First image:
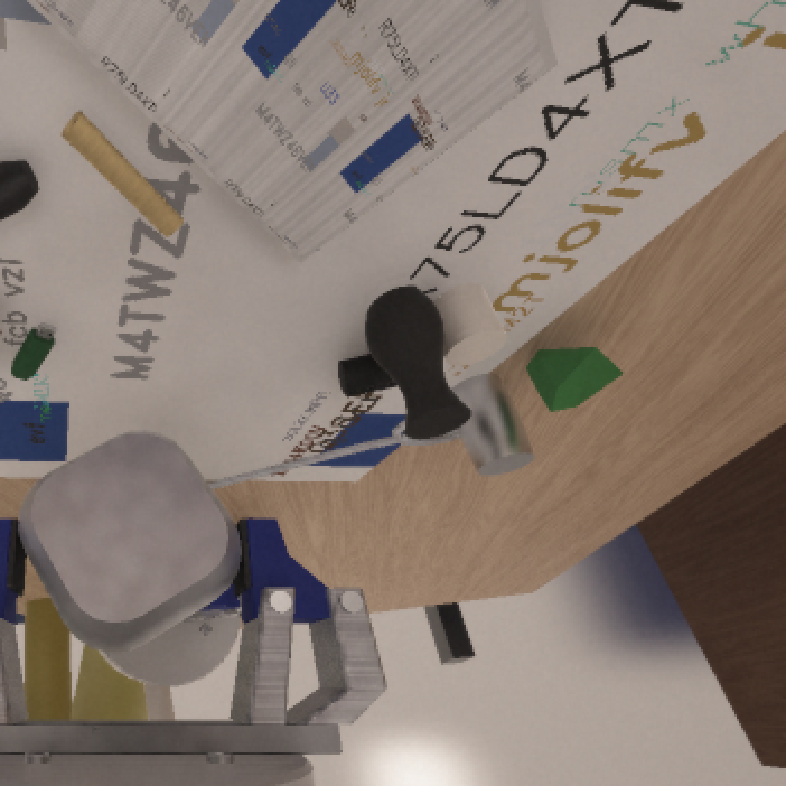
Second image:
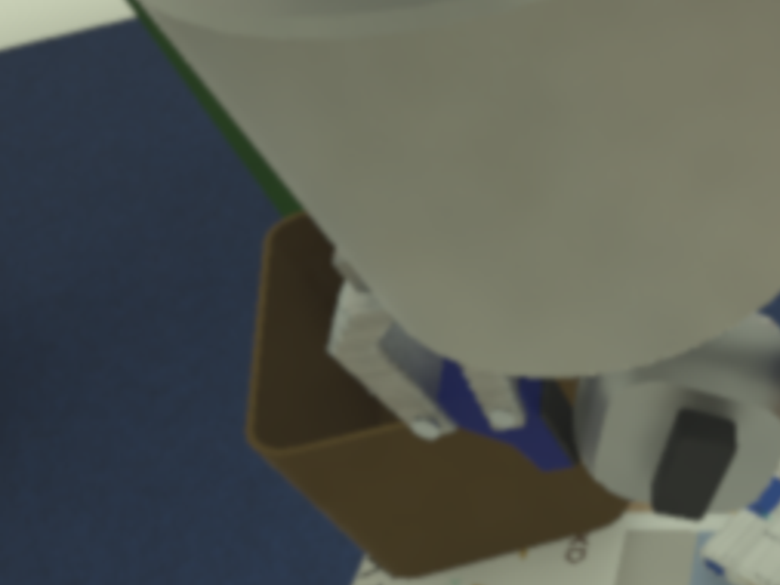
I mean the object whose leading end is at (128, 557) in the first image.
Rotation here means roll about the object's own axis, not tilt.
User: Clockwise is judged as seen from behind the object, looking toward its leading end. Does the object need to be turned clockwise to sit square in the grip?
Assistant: Yes
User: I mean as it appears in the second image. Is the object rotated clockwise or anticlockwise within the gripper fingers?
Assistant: Clockwise
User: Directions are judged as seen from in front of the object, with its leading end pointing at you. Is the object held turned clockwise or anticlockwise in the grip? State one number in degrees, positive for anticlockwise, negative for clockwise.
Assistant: -31
